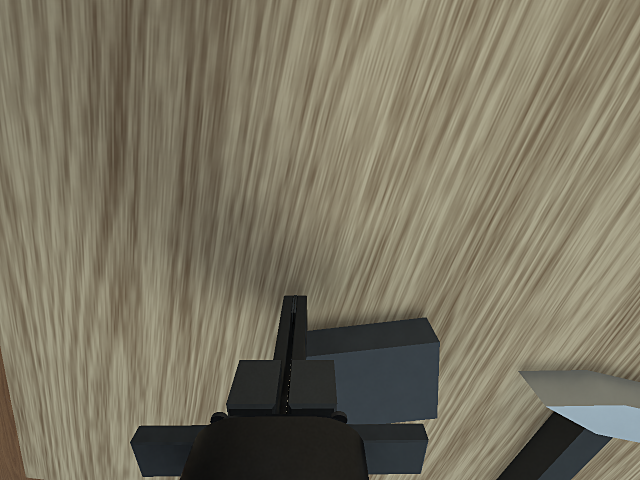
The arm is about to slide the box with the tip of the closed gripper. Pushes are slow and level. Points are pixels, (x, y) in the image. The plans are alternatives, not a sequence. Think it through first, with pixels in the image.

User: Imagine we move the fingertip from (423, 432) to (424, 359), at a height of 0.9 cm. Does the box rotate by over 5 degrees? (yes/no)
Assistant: Center of mass: (365, 375)
Looking along the push, its line passes 3.5 cm right of the center of mass.
Pushing on the right turns it counterclockwise.
Answer: yes

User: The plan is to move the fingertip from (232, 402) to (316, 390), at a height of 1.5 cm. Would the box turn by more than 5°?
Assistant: Center of mass: (365, 375)
Looking along the push, its line passes 0.1 cm right of the center of mass.
That leaves almost no lever to turn it.
Answer: No.

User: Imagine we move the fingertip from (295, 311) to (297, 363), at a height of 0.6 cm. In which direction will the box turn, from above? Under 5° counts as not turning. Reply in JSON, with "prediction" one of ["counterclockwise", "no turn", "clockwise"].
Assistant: Center of mass: (365, 375)
Looking along the push, its line passes 4.0 cm right of the center of mass.
Pushing on the right turns it counterclockwise.
Answer: {"prediction": "counterclockwise"}

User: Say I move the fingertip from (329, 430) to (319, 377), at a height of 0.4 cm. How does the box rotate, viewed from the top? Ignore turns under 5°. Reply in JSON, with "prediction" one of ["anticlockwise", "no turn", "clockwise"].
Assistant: Center of mass: (365, 375)
Looking along the push, its line passes 2.7 cm left of the center of mass.
Pushing on the left turns it clockwise.
Answer: {"prediction": "clockwise"}

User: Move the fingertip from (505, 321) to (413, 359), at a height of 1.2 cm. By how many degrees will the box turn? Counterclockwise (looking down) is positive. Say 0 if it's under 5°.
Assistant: Center of mass: (365, 375)
Looking along the push, its line passes 0.1 cm left of the center of mass.
That leaves almost no lever to turn it.
Answer: 0
